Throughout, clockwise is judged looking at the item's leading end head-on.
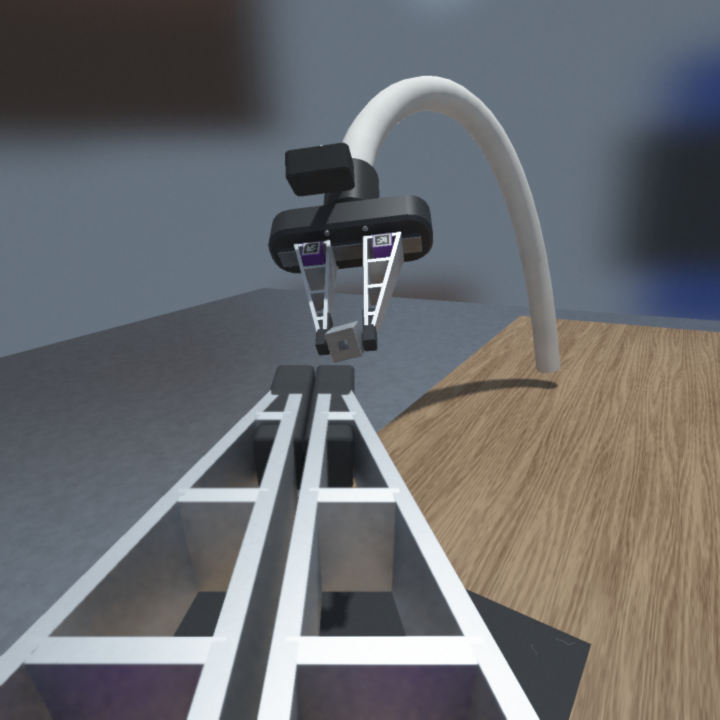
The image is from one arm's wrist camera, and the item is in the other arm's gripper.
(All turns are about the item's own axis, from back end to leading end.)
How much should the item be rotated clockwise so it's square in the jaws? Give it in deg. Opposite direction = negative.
11
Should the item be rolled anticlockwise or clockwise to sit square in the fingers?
Clockwise
